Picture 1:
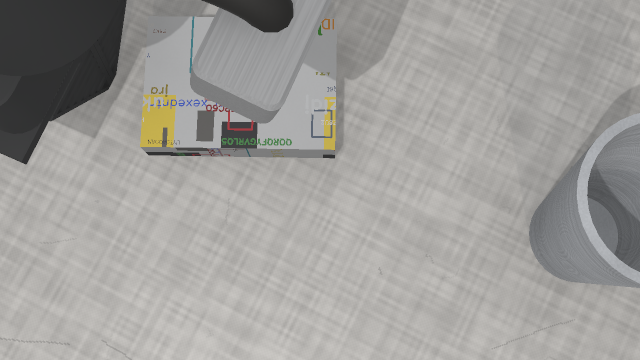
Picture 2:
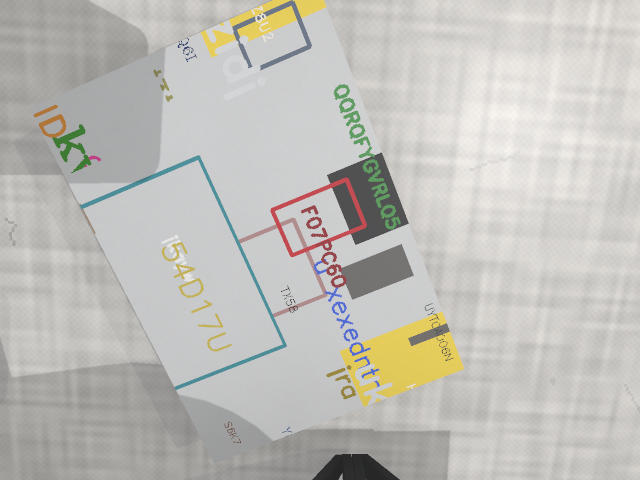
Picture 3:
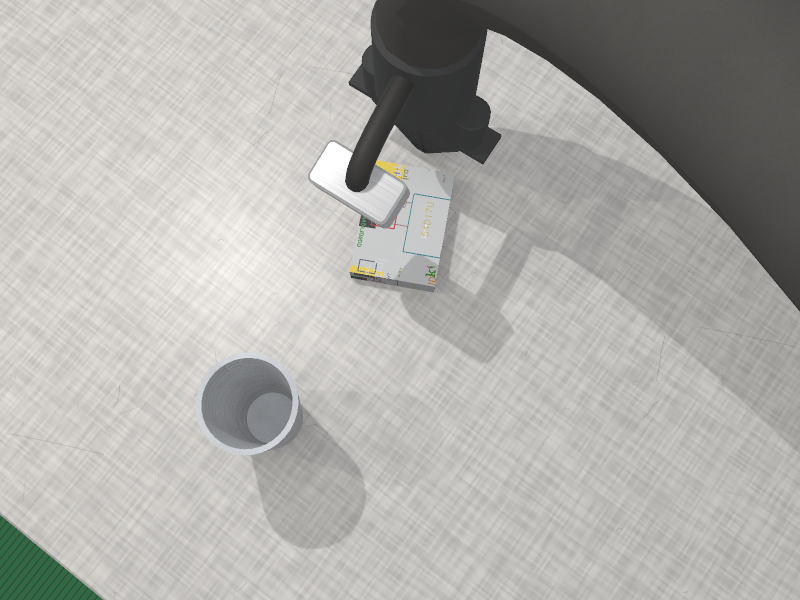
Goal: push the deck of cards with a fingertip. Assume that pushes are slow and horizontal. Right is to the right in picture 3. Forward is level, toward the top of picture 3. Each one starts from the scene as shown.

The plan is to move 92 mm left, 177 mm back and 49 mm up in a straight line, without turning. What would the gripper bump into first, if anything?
The deck of cards

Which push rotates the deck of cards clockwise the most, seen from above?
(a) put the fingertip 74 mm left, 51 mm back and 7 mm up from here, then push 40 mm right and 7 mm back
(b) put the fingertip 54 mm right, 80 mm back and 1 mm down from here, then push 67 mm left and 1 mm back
(b)

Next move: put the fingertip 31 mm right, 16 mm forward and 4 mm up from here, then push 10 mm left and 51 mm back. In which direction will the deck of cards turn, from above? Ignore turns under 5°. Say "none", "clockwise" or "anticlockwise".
clockwise

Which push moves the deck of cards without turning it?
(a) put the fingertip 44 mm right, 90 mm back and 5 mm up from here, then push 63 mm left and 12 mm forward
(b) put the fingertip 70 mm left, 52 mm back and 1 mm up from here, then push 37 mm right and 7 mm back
(b)

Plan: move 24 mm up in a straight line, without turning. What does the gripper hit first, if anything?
Nothing

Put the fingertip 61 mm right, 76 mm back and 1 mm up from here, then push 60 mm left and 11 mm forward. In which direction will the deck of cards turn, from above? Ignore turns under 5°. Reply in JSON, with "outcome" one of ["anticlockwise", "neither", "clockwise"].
{"outcome": "neither"}

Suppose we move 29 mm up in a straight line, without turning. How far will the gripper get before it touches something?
All the way

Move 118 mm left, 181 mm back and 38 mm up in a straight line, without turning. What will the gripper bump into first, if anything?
The deck of cards

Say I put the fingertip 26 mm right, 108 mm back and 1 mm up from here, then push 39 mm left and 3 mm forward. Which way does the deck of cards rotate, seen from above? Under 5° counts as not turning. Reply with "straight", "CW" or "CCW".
CW

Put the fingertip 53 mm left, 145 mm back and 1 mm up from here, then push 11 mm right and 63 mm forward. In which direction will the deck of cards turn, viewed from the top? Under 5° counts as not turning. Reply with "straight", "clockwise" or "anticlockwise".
clockwise

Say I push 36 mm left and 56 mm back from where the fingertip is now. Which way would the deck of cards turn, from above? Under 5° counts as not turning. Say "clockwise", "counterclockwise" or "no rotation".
counterclockwise

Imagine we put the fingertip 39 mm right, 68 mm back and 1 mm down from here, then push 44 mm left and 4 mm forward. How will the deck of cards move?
It slides along with almost no turn.

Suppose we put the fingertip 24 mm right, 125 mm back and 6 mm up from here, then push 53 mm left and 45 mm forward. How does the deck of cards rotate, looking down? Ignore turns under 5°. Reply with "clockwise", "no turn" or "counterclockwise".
clockwise
